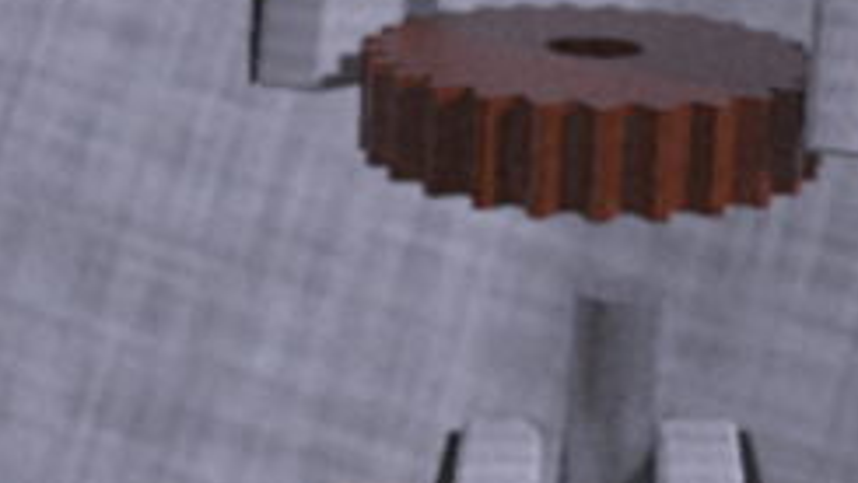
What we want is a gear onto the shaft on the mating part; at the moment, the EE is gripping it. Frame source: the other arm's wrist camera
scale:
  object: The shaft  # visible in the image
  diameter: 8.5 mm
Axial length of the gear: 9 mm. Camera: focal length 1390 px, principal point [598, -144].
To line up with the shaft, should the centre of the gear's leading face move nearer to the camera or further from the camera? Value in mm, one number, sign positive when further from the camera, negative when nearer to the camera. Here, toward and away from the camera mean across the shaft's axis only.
-8.3
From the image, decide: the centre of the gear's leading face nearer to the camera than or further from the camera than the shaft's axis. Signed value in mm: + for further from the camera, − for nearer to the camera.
8.3
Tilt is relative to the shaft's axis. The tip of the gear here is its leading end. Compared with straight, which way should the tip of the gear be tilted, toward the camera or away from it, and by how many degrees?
Toward the camera, 8°
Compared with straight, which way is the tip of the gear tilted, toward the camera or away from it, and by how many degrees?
Away from the camera, 8°
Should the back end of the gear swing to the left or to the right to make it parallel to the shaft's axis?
right
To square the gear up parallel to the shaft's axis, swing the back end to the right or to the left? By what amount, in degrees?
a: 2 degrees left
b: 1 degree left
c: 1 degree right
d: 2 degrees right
d
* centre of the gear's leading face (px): [590, 144]
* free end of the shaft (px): [622, 290]
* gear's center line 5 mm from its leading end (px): [592, 91]
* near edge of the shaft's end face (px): [621, 303]
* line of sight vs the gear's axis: 74 degrees
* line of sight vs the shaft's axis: 76 degrees
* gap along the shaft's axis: 10.9 mm
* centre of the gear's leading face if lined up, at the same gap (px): [632, 162]
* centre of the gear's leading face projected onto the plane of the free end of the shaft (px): [580, 264]
